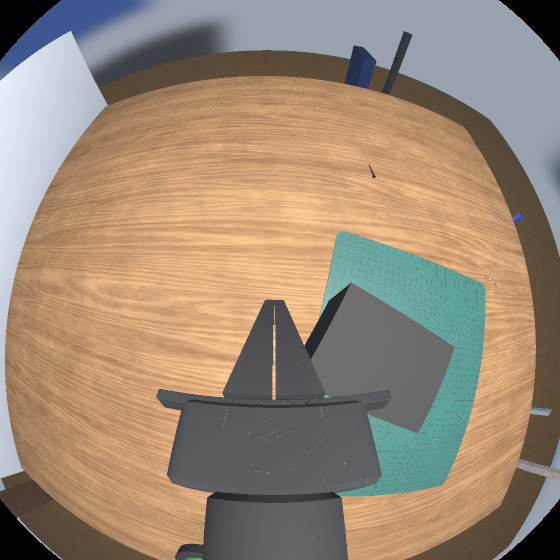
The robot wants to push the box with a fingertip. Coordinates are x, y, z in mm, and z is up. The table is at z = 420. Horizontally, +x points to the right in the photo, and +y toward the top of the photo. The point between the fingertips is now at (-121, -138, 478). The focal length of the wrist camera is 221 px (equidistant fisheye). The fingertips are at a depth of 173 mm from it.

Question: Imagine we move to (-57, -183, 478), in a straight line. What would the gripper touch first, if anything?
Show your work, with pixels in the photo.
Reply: Path of the gripper's tip: (274, 302) to (355, 357)
Height above the table: 58 mm to 58 mm
After 21 mm, a finger hits the box at (316, 349).
Answer: The box
